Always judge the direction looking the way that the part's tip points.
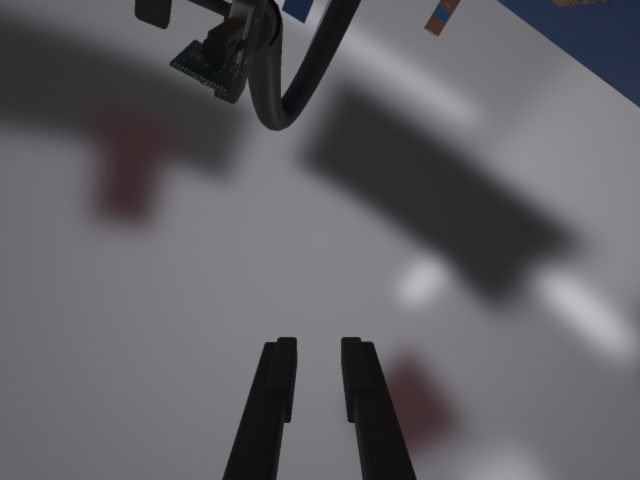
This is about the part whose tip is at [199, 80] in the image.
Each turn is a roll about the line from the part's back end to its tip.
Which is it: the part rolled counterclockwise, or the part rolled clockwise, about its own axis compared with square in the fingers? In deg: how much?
Counterclockwise, 7°
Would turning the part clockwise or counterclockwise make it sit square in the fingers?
Clockwise
